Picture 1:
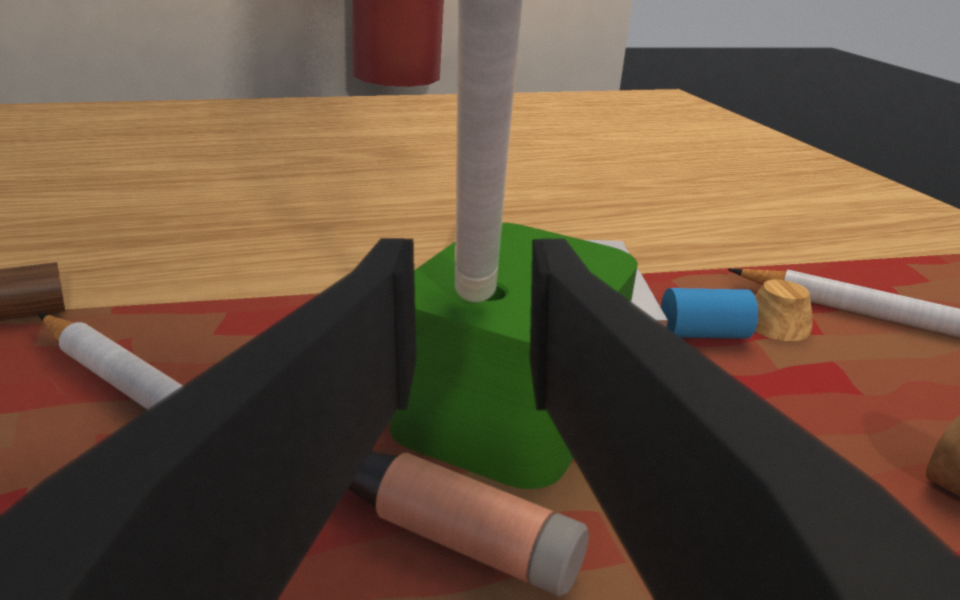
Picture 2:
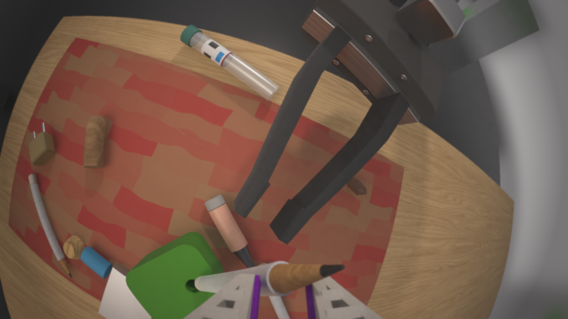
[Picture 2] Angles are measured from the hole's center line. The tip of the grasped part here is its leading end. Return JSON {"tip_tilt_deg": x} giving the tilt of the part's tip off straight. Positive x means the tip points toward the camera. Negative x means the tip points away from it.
{"tip_tilt_deg": -30}
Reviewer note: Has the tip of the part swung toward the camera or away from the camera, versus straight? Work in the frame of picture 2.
The tip has swung 30° away from the camera.
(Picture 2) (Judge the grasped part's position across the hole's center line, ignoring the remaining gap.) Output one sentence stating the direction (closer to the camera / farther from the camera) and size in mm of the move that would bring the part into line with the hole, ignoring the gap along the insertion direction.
Move it 7 mm farther from the camera.
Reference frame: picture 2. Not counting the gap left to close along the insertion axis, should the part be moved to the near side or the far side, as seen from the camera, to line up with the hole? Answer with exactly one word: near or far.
far
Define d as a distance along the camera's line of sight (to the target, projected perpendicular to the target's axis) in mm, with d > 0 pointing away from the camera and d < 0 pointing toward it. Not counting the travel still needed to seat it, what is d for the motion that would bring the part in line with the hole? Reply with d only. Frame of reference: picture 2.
7
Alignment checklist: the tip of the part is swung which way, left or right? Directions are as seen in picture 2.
left
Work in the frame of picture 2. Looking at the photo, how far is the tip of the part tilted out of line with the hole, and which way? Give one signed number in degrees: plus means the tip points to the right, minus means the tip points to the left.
-12°
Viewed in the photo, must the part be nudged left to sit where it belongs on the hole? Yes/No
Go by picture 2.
Yes
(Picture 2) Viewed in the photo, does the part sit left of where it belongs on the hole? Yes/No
No
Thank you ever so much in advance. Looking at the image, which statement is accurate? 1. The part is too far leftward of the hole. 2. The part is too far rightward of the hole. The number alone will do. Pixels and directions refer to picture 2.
2
